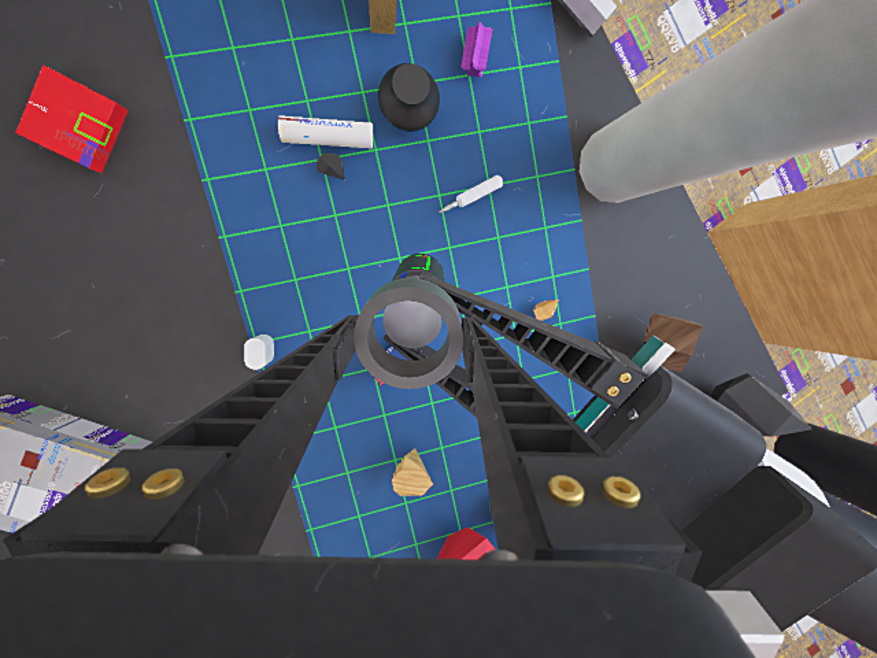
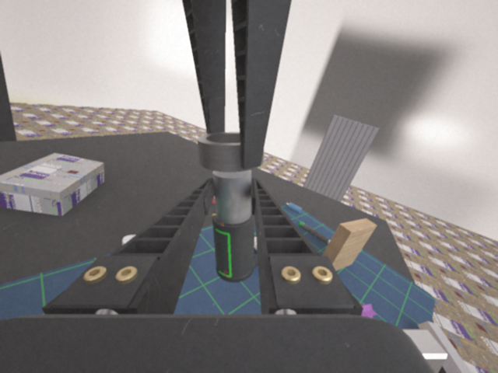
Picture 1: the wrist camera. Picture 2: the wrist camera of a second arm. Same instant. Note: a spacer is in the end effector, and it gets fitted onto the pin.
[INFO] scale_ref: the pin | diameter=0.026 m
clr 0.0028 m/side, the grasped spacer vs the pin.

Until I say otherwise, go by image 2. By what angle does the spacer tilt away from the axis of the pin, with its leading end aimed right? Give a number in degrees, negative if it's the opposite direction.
0
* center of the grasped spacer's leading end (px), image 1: [411, 326]
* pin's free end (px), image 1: [412, 321]
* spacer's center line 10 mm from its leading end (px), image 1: [409, 335]
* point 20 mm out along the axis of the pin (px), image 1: [409, 338]
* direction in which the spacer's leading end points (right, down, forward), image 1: [0.01, -0.36, 0.93]
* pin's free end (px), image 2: [232, 171]
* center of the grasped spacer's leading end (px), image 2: [231, 161]
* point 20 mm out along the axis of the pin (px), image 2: [231, 141]
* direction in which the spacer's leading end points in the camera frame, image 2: [0.00, 0.91, 0.42]
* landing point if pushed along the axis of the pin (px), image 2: [232, 171]
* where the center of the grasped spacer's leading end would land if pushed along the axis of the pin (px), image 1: [412, 321]
